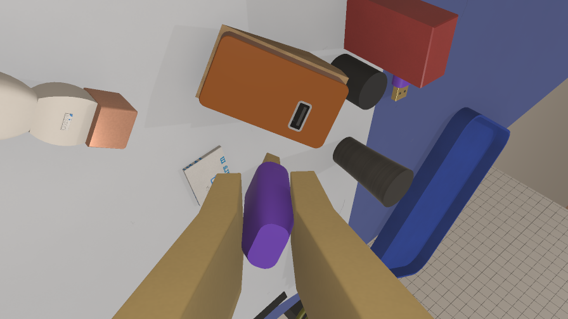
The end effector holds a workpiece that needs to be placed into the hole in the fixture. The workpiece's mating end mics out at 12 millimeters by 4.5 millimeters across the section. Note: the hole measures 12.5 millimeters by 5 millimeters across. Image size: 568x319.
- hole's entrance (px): x=299, y=116
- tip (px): x=266, y=170
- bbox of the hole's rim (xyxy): [289, 102, 310, 130]
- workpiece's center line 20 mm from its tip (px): x=266, y=198
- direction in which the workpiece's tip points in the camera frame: [-0.05, -0.36, 0.93]
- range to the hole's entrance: 21.6 cm
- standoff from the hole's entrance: 7.00 cm
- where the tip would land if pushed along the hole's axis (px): x=258, y=108
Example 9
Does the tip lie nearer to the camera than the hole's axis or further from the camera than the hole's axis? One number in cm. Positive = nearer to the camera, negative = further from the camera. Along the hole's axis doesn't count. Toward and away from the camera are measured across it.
+0.87
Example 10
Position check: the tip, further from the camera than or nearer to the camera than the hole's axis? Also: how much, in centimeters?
0.87 cm nearer
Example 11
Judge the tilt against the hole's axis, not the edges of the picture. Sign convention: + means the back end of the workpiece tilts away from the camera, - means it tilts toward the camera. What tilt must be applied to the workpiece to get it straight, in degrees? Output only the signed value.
+2
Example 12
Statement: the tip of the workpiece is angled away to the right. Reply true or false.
true
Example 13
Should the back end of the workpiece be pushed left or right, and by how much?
Right, 2°
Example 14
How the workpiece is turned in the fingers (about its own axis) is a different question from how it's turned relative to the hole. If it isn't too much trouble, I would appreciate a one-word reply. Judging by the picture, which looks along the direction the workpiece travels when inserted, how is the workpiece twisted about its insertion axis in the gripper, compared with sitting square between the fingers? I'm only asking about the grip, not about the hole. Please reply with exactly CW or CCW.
CW
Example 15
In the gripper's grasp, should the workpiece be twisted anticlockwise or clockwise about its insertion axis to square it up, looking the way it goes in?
Anticlockwise
